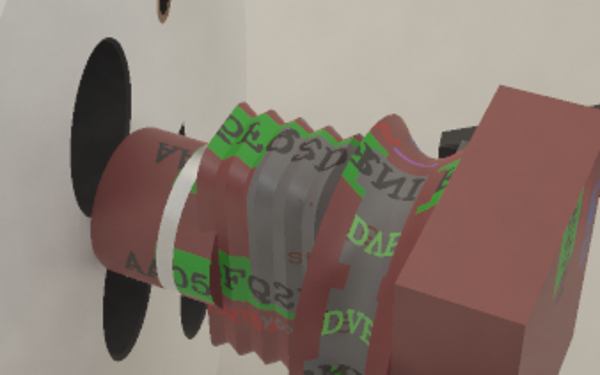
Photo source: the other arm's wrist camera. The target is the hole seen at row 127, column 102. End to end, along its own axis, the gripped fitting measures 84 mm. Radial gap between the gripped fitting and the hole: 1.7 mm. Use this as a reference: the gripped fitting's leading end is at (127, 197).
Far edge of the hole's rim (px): (128, 132)
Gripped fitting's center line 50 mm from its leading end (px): (367, 272)
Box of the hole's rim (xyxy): [71, 41, 130, 213]
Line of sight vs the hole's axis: 71.3°
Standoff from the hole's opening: 3.1 mm
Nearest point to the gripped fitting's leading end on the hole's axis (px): (118, 129)
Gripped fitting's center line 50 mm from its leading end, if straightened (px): (383, 228)

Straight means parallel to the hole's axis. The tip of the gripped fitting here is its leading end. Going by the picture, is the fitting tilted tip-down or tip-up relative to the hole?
tip-up

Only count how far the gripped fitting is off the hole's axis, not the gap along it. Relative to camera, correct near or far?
Near

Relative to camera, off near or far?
Far

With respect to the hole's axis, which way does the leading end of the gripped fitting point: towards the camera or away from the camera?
Away
